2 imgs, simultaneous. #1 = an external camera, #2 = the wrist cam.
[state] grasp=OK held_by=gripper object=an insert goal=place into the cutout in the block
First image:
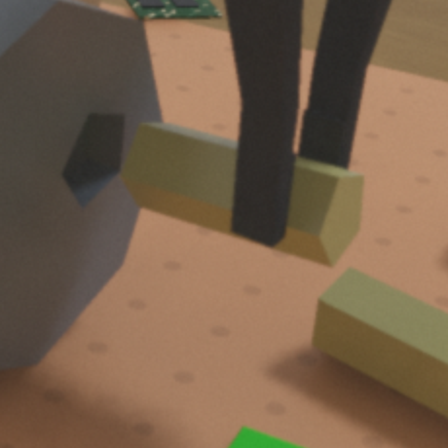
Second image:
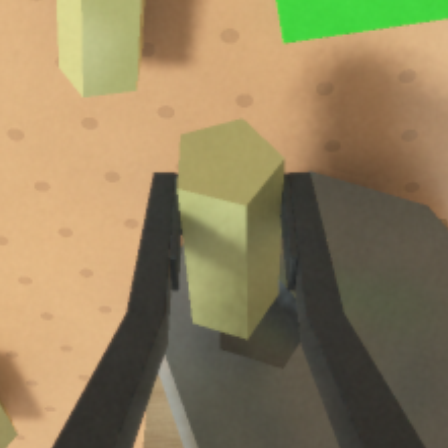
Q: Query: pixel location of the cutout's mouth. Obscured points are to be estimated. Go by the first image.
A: [96, 156]
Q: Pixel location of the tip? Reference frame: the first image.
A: [147, 160]
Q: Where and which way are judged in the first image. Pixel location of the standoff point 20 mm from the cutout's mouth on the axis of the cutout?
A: [168, 185]
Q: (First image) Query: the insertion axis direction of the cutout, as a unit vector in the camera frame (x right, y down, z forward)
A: [-0.78, -0.29, 0.56]
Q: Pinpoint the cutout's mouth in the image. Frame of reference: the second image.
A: [262, 319]
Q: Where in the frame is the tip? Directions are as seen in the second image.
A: [231, 295]
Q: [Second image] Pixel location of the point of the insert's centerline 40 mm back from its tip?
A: [227, 189]
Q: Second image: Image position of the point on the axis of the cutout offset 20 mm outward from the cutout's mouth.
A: [266, 268]
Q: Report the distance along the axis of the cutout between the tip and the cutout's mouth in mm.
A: 8.9 mm
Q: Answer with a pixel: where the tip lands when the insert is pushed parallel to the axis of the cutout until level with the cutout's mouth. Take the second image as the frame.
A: [230, 317]
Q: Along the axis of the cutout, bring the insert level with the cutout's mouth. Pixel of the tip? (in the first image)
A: [116, 148]
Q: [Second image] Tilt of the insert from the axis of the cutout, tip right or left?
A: right
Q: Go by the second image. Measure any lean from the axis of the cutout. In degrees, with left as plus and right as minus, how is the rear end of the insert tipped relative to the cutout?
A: +2°
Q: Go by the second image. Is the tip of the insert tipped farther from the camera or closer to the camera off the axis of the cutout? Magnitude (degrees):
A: farther, 4°
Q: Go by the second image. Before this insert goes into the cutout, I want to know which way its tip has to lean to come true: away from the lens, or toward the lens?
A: Toward the lens
